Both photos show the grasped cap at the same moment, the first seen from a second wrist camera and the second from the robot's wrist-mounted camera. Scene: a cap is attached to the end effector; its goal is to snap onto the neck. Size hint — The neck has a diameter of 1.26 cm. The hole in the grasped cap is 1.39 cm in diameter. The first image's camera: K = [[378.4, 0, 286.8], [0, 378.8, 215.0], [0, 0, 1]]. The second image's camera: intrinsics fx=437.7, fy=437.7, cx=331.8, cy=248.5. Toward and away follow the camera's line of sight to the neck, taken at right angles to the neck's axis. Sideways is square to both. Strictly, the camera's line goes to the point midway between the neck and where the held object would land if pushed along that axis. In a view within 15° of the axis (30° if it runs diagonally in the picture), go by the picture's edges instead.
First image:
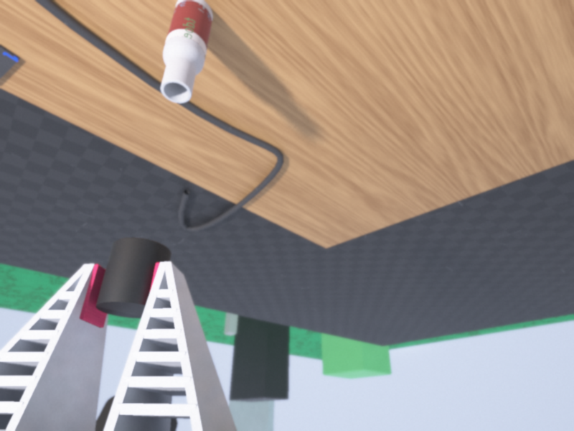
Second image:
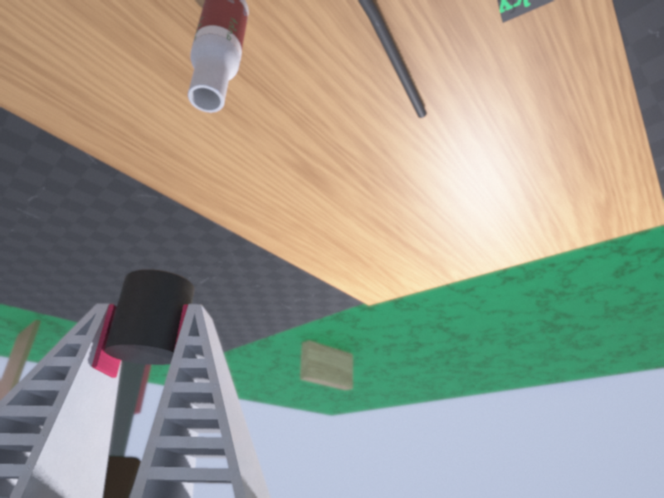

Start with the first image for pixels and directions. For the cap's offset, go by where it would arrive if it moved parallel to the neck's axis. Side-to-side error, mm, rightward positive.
0.8 mm
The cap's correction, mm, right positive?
-0.8 mm
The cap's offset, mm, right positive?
0.8 mm
